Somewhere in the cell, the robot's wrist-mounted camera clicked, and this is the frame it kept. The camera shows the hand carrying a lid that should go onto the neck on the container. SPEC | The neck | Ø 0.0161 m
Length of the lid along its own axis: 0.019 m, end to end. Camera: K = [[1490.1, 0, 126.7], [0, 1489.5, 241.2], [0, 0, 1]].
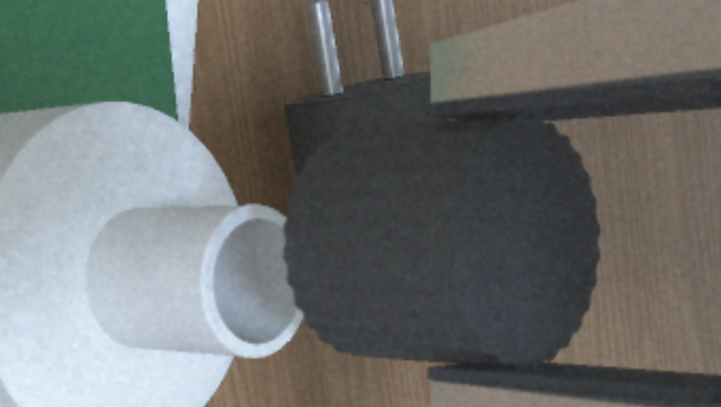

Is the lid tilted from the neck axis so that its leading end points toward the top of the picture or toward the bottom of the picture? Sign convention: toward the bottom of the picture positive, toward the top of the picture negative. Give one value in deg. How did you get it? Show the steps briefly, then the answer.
Leading end at x=363, y=241
10 mm back along its center line: x=444, y=241
If it were straight, that would be at x=444, y=241
The difference has a component of 0.0 px toward the top of the picture
At about 10.65 px/mm, that's 0.0 / 10.65 = 0.0 mm
Its rear end leans asin(0.0 / 10) = 0° that way
So: 0
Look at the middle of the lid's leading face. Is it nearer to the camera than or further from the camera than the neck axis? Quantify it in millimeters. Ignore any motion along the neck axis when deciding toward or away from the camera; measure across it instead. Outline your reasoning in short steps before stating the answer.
Leading end at x=363, y=241, neck at x=259, y=281
Gap along the axis ≈ 12.7 mm
Pushed straight on, it lands at x=271, y=241
Its miss has a component of 11.9 px further from the camera
Scale that way ≈ 6.74 px/mm
Offset = 11.9 / 6.74 = 1.8 mm
So: 1.8 mm further
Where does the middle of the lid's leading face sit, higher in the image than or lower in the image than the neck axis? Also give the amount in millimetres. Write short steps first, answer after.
Leading end at x=363, y=241, neck at x=259, y=281
Gap along the axis ≈ 12.7 mm
Pushed straight on, it lands at x=271, y=241
Its miss has a component of 39.9 px toward the top of the picture
Scale that way ≈ 9.51 px/mm
Offset = 39.9 / 9.51 = 4.2 mm
So: 4.2 mm higher
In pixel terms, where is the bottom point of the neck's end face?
x=258, y=358
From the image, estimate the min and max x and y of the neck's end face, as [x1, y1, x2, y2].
[202, 204, 311, 357]
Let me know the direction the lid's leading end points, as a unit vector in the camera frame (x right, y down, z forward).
[-0.64, 0.00, 0.77]
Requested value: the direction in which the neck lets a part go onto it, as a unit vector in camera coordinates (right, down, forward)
[-0.64, 0.00, 0.77]
